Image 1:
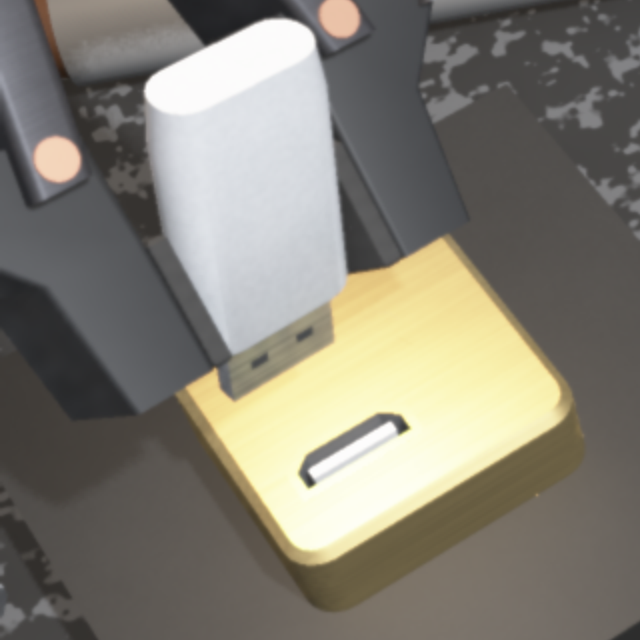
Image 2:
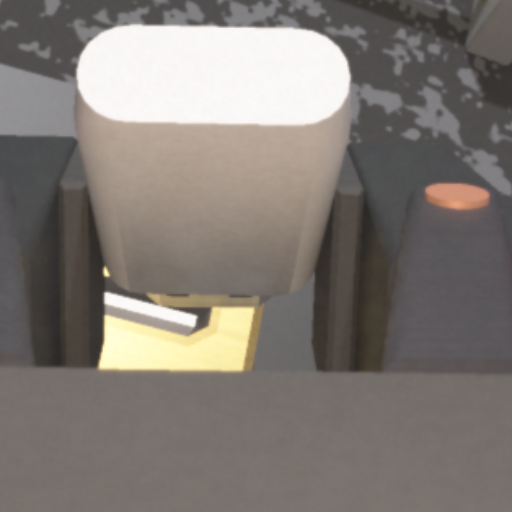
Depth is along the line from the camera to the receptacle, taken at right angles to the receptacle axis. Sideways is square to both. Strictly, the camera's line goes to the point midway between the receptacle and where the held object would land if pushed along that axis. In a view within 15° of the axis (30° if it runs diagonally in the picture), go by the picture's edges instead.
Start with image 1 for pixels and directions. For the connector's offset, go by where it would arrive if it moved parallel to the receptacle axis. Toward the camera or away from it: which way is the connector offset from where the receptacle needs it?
Away
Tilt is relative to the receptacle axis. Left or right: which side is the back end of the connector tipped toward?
Right
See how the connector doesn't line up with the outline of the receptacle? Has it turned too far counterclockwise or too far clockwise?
counterclockwise
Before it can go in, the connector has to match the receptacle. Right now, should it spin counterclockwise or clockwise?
clockwise
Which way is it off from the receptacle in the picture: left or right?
Left
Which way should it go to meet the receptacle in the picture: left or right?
Right
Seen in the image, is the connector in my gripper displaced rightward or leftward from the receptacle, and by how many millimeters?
Leftward, 4 mm
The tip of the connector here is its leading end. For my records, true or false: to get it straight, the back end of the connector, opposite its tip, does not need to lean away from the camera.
True
